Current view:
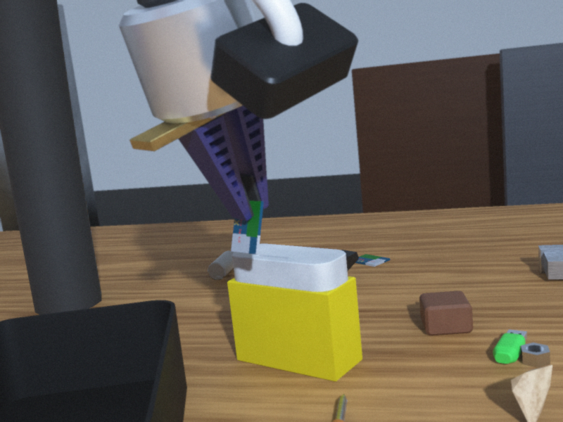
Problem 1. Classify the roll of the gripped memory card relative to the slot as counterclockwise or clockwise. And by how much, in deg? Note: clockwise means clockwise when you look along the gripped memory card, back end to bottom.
clockwise, 12°
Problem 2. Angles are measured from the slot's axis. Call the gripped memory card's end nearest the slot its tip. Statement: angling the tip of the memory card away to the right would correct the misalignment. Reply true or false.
true
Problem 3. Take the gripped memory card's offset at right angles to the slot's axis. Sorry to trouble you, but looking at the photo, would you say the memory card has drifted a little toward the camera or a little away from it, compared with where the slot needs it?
toward
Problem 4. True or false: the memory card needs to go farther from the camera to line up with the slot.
True
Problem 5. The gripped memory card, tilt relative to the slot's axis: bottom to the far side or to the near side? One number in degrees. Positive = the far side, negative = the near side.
-15
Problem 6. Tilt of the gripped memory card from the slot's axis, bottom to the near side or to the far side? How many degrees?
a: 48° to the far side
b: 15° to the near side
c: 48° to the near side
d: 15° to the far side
b
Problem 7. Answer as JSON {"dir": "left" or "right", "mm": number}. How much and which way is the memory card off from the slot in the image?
{"dir": "left", "mm": 17}
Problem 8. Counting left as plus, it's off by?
17 mm
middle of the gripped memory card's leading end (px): (244, 253)
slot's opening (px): (272, 256)
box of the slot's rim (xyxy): [255, 254, 289, 258]
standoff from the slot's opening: 11 mm
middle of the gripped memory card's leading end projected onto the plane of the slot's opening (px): (246, 270)
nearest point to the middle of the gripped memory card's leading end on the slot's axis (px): (270, 240)
